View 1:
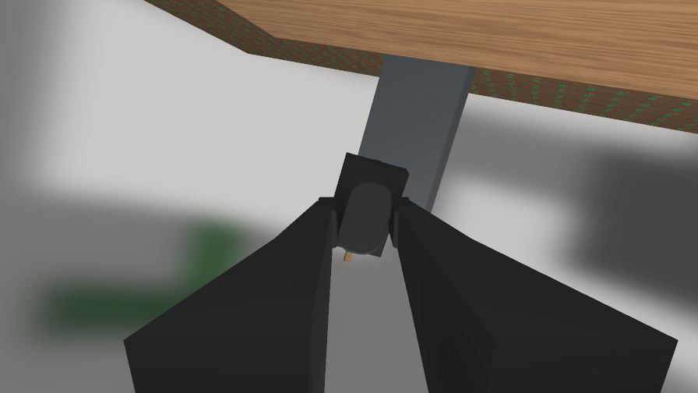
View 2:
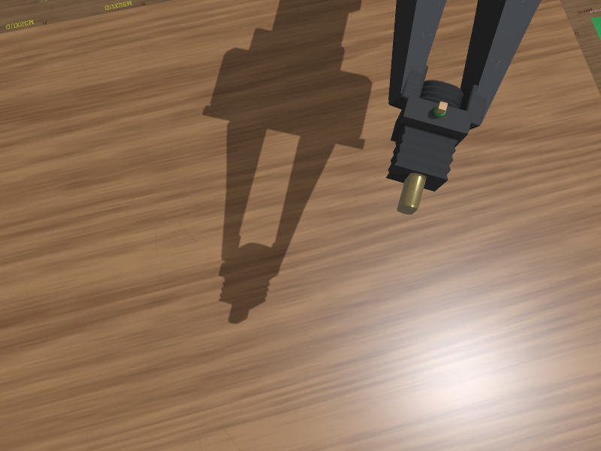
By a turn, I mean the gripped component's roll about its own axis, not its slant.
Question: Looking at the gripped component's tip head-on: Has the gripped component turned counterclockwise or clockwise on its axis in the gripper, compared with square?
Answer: counterclockwise
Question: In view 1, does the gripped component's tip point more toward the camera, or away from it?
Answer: away
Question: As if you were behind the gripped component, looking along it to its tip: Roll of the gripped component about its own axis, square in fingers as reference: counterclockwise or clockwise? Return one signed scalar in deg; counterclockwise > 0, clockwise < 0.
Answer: -16
